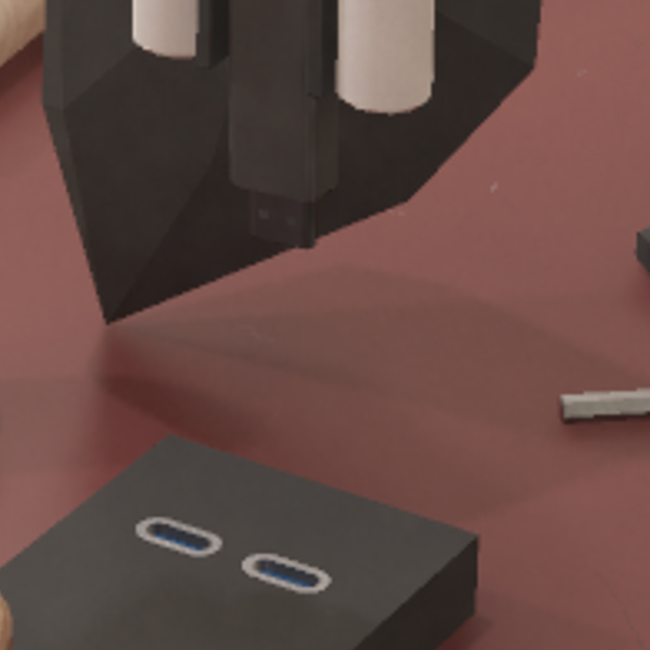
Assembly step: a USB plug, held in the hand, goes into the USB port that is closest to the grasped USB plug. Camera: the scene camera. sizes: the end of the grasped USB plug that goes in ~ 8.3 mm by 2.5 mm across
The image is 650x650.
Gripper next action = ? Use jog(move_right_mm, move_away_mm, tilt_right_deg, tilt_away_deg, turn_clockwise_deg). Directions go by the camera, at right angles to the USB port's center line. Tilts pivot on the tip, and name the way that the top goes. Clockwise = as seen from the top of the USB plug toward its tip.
jog(0.9, 2.3, 1, -3, 0)
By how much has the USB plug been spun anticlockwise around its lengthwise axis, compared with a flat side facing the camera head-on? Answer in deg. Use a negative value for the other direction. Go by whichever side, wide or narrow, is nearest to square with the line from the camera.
-31
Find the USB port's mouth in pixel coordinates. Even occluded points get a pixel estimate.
(285, 573)
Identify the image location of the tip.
(283, 240)
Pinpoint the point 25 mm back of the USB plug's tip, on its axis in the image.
(283, 38)
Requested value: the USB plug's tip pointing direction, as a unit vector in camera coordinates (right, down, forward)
[0.06, 0.89, 0.46]
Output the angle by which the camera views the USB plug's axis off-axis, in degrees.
65°
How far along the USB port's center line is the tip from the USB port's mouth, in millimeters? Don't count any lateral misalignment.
46.7 mm
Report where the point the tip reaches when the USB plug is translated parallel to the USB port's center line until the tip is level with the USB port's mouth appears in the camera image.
(277, 583)
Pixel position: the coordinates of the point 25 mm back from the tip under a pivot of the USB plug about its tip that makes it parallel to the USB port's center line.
(287, 42)
